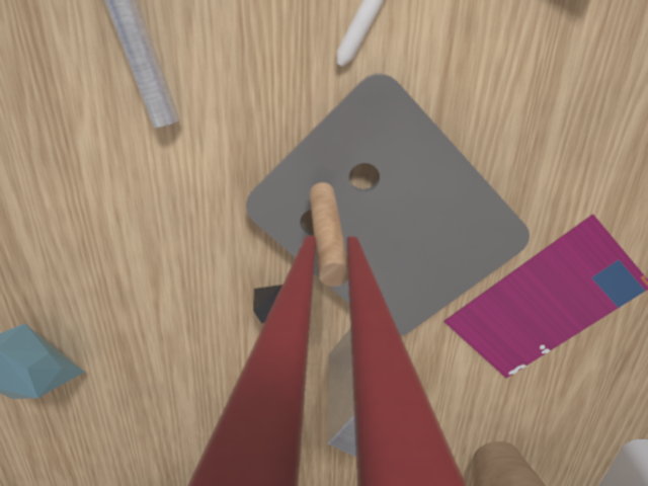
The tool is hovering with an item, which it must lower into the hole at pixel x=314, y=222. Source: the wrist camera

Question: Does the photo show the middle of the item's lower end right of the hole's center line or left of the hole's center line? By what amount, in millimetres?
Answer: Right, 2.1 mm

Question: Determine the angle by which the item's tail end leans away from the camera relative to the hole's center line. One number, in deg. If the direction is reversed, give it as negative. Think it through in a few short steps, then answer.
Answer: If it were straight, the item would be seen about 22° from end-on
It's seen about 32° from end-on
Its tail end leans 32 - 22 = 10° farther from the camera, so its leading end points closer to the camera
Answer: 10

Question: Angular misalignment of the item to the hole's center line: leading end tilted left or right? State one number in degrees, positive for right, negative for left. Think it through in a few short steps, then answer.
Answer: Leading end at (322, 193)
50 mm back along its center line: (334, 274)
If it were straight, that would be at (318, 252)
The difference has a component of 18.4 px right
At about 3.14 px/mm, that's 18.4 / 3.14 = 5.9 mm
Its tail end leans asin(5.9 / 50) = 7° that way, so its leading end points left
Answer: -7

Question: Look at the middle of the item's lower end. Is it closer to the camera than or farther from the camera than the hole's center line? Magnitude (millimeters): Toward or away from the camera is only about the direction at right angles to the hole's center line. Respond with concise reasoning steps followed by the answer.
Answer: Leading end at (322, 193), hole at (314, 222)
Gap along the axis ≈ 8.2 mm
Pushed straight in, it lands at (322, 186)
Its miss has a component of 37.0 px closer to the camera
Scale that way ≈ 2.13 px/mm
Offset = 37.0 / 2.13 = 17.4 mm
Answer: Closer, 17.4 mm
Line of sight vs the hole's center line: 26 degrees
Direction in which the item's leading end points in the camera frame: [-0.08, -0.60, 0.80]
